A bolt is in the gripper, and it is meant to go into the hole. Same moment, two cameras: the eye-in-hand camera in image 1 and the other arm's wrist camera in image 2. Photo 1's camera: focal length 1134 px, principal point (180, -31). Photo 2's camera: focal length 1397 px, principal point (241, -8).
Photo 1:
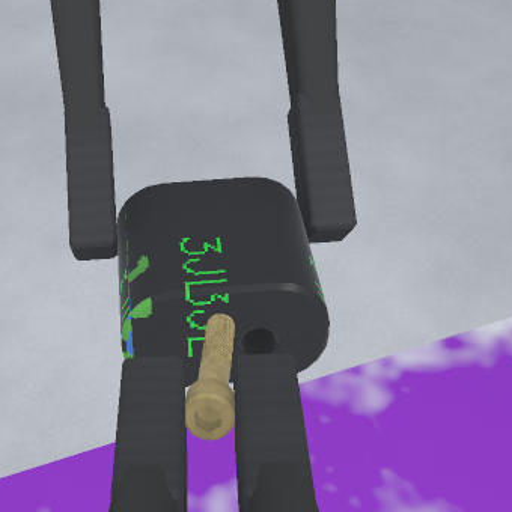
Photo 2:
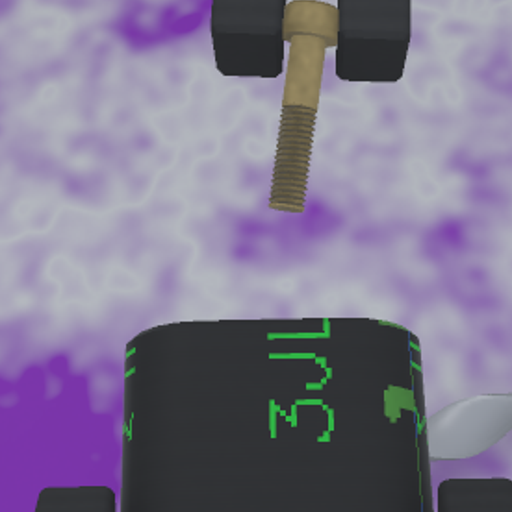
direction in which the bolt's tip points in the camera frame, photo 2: [-0.14, 0.95, -0.28]
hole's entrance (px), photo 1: (259, 344)
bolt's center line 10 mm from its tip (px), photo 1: (213, 378)
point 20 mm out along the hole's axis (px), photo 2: (225, 128)
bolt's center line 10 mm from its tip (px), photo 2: (302, 86)
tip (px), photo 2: (285, 209)
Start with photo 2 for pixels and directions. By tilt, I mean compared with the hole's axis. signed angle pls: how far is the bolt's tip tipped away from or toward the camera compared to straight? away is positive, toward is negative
+15°
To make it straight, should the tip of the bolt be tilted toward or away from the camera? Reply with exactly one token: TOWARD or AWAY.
TOWARD
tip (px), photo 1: (220, 326)
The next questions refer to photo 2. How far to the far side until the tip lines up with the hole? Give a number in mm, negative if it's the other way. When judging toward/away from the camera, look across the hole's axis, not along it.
10.5
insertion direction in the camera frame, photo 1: [-0.07, -0.42, 0.91]
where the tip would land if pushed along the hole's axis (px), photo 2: (288, 307)
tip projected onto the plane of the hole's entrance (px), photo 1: (213, 275)
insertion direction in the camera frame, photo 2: [0.01, 0.86, -0.52]
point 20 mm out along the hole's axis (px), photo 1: (287, 491)
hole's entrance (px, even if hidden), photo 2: (226, 349)
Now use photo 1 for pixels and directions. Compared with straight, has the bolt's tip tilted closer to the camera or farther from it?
Farther from the camera.
